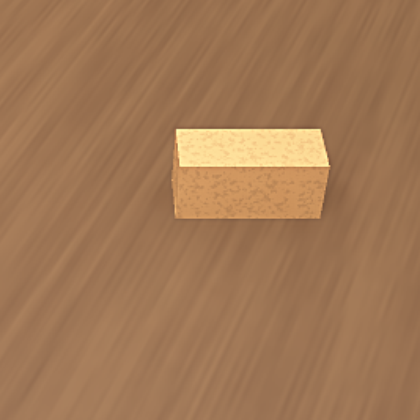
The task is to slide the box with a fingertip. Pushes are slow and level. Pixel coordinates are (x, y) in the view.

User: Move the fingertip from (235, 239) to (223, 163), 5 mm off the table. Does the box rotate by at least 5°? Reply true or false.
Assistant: true
